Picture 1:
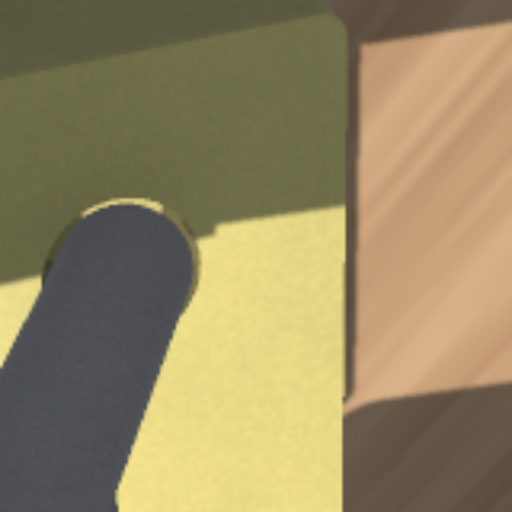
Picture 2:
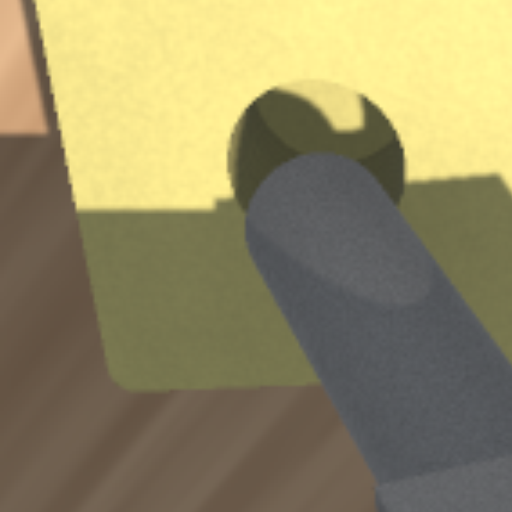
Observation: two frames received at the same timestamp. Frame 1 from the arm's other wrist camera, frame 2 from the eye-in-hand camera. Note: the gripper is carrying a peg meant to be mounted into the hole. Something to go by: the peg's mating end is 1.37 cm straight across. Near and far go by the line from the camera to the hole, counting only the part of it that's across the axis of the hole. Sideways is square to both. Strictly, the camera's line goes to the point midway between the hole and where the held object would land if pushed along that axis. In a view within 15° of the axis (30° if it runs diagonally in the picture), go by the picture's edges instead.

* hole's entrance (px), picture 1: [121, 276]
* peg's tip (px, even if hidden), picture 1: [127, 264]
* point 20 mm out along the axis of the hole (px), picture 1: [152, 359]
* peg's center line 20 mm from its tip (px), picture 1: [88, 354]
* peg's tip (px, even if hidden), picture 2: [314, 221]
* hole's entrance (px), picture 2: [316, 168]
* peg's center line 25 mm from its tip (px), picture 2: [391, 340]
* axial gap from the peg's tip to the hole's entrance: 4.6 mm
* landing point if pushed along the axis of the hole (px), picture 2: [318, 200]
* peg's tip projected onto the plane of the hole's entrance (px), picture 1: [120, 247]
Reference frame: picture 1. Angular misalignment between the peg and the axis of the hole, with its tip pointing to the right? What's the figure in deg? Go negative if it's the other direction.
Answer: 18.3
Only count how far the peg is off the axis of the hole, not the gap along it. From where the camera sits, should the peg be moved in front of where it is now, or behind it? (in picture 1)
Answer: behind
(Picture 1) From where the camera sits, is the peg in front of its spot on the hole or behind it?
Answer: in front
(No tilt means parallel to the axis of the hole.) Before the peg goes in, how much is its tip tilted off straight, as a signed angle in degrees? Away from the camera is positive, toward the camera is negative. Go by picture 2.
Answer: +4.8°
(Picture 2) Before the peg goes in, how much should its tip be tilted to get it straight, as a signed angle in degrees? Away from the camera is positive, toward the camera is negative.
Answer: -4.8°
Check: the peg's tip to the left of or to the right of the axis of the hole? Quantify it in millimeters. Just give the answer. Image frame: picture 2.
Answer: 0.8 mm right
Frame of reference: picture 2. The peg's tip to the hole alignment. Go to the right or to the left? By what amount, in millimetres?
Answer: 0.8 mm left
